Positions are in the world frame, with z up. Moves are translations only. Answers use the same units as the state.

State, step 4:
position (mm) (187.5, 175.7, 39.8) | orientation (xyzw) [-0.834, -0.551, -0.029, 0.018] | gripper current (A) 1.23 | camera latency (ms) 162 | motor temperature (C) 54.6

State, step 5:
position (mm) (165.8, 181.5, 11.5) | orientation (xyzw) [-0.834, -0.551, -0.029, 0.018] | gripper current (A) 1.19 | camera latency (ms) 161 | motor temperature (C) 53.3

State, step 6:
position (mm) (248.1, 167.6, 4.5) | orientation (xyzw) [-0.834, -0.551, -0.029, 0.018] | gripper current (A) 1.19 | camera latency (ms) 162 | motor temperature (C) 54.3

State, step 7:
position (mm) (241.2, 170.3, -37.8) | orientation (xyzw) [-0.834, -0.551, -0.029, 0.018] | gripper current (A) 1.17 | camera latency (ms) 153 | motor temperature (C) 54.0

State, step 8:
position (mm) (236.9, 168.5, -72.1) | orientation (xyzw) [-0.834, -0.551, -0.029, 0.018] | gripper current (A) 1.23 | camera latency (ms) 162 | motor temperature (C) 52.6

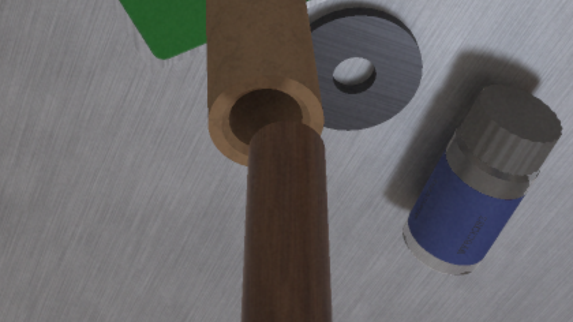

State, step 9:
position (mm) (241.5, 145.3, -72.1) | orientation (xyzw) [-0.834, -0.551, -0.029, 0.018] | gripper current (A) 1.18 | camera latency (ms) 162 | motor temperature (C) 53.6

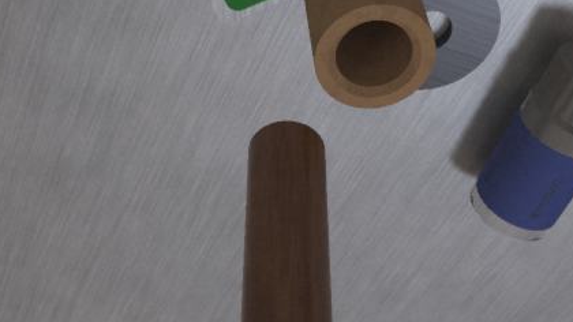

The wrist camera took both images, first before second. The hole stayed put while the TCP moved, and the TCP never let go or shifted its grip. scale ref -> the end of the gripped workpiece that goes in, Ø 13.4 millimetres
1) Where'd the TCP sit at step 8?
(236.9, 168.5, -72.1)
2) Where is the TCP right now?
(241.5, 145.3, -72.1)
